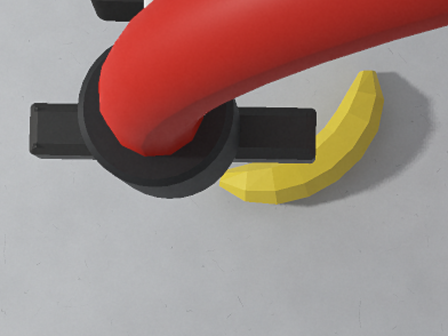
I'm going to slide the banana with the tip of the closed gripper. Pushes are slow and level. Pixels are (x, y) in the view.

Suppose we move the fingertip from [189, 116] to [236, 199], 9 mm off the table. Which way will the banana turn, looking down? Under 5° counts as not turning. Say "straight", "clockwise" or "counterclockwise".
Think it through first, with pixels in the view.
In the view, it goes mostly down.
The center of mass is at [316, 152].
The push's line passes left of the center of mass.
Pushing down, left of the center of mass, turns it counterclockwise.
Answer: counterclockwise
